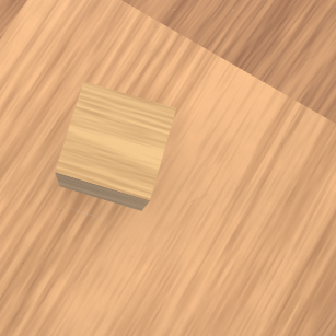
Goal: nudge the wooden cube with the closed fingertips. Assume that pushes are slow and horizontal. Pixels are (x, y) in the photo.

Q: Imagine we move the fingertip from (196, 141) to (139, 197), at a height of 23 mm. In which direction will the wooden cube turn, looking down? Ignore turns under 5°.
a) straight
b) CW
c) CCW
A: b
